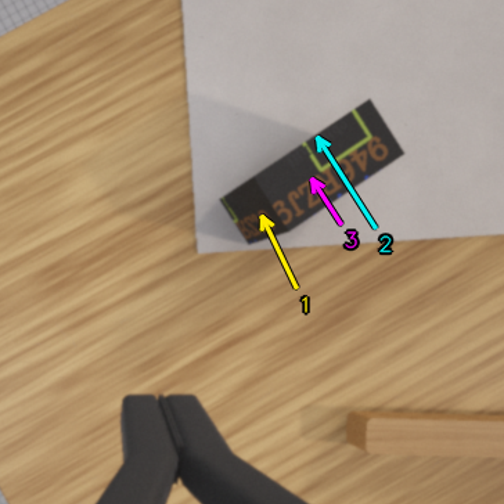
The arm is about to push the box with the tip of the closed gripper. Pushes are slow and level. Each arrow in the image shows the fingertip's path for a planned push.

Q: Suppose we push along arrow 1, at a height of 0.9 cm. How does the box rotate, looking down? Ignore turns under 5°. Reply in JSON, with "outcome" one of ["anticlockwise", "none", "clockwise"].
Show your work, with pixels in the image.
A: The push goes from (296, 287) to (262, 217).
In the image, it goes mostly up.
The center of mass is at (303, 178). Projected to the push's height, it's at (288, 186).
The push's line passes left of the center of mass.
Pushing up, left of the center of mass, turns it clockwise.
Answer: {"outcome": "clockwise"}
